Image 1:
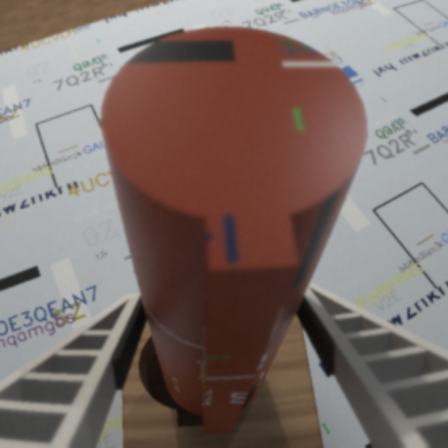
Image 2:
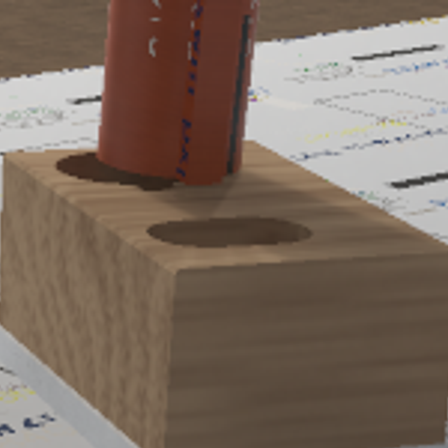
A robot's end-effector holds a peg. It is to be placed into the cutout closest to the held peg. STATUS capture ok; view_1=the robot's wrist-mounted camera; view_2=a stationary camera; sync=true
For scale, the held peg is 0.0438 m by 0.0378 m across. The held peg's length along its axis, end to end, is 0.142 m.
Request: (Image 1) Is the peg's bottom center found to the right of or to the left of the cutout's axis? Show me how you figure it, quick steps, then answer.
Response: Bottom at (213, 370), cutout at (186, 364)
Gap along the axis ≈ 2.4 mm
Pushed straight in, it lands at (213, 372)
Its miss has a component of 25.4 px right
Scale that way ≈ 2.58 px/mm
Offset = 25.4 / 2.58 = 9.8 mm
Answer: right
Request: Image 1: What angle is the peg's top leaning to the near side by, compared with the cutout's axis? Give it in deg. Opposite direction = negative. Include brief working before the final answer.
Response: Bottom at (213, 370)
50 mm back along its center line: (216, 329)
If it were straight, that would be at (211, 327)
The difference has a component of 3.1 px to the near side
At about 3.12 px/mm, that's 3.1 / 3.12 = 1.0 mm
Its top leans asin(1.0 / 50) = 1° that way, so its bottom points to the far side
Answer: +1
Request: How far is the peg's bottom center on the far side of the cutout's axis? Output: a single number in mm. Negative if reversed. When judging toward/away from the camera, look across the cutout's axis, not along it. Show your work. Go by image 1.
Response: Image 1: bottom at (213, 370), cutout at (186, 364)
Image 2: bottom at (168, 160), cutout at (127, 167)
Let g be the gap along the axis, d the offset away from image 1's camera, and s the offset to the right in image 1
s ≈ 9.8 mm
In image 1 it looks -4.4 mm out along the axis: 0.28 g + 0.96 d - 0.08 s = -4.4
In image 2 it looks 2.3 mm out along the axis: 0.97 g + 0.2 d + 0.1 s = 2.3
Solving: g = 2.3 mm, d = -4.4 mm
Answer: -4.4
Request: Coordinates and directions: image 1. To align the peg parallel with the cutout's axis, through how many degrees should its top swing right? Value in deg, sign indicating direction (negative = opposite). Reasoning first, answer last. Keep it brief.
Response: Bottom at (213, 370)
50 mm back along its center line: (216, 329)
If it were straight, that would be at (211, 327)
The difference has a component of 5.3 px right
At about 3.4 px/mm, that's 5.3 / 3.4 = 1.6 mm
Its top leans asin(1.6 / 50) = 2° that way, so its bottom points left
Answer: -2
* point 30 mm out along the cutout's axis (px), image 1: (181, 341)
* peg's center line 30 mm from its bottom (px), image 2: (180, 43)
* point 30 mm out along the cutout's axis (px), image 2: (133, 51)
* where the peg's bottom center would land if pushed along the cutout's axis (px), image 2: (168, 169)
